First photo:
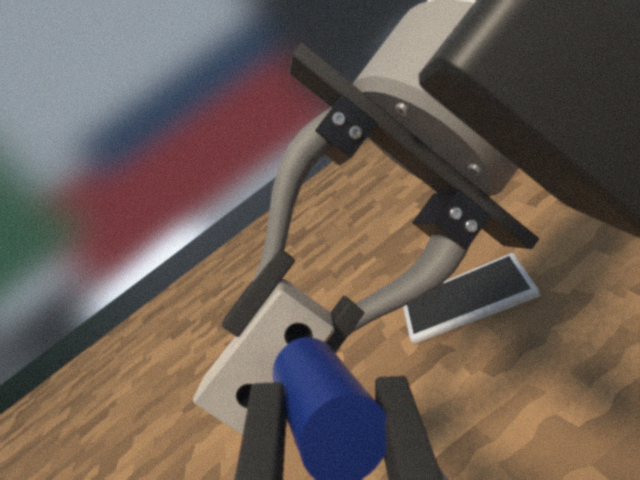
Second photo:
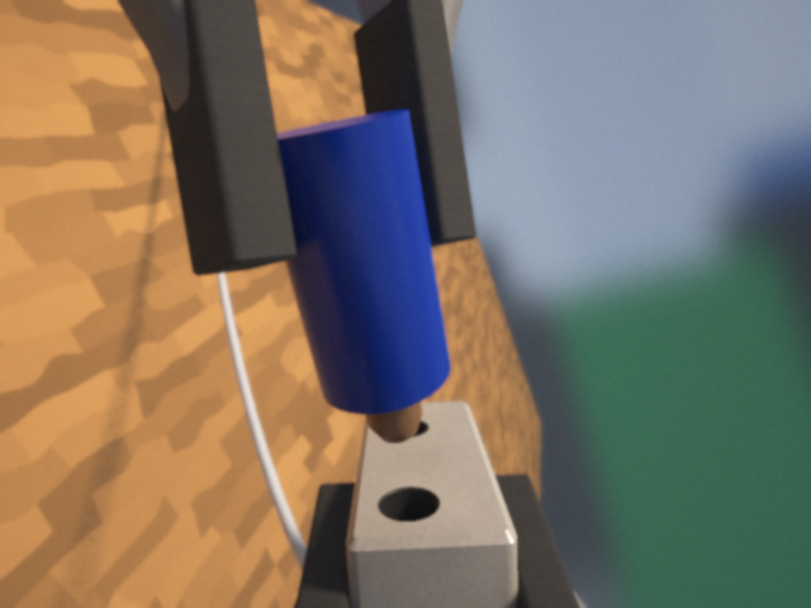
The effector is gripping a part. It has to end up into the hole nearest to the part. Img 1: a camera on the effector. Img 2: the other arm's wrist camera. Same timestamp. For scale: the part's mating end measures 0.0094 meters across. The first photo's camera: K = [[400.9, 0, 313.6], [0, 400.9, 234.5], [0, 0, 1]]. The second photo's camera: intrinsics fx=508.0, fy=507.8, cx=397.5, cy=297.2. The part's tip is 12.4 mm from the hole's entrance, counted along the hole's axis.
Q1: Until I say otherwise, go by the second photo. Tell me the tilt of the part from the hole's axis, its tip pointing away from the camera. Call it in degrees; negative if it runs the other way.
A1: 13

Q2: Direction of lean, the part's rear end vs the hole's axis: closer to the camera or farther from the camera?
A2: Closer

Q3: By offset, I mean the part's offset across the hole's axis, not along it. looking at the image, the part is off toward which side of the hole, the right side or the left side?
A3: the left side

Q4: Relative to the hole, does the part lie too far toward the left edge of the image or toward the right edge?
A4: It lies too far toward the left edge.

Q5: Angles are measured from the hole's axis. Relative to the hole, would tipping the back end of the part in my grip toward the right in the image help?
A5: Yes

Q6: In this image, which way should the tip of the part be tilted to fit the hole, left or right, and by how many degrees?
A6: Left, 8 degrees

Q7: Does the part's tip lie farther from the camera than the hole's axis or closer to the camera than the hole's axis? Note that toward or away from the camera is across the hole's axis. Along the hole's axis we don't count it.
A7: Farther

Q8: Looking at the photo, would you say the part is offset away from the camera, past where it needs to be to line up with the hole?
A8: Yes

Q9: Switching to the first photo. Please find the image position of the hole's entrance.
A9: (298, 335)

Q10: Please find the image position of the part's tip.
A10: (297, 356)

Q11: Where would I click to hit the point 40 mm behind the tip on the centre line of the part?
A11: (333, 418)

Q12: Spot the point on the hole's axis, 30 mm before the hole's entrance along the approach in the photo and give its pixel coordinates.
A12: (295, 379)

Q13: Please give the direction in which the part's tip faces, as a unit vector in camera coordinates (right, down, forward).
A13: [-0.25, -0.08, 0.96]

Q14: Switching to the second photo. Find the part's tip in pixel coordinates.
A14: (398, 431)

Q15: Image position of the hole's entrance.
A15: (408, 503)

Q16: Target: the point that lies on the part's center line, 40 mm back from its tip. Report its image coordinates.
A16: (345, 195)

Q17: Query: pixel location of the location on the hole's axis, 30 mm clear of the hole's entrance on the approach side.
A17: (399, 329)

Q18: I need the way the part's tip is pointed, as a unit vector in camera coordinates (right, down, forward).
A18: [0.18, 0.91, 0.38]

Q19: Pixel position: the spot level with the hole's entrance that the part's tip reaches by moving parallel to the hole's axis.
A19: (401, 499)

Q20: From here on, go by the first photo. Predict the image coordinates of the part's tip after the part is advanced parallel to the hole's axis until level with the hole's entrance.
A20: (298, 340)
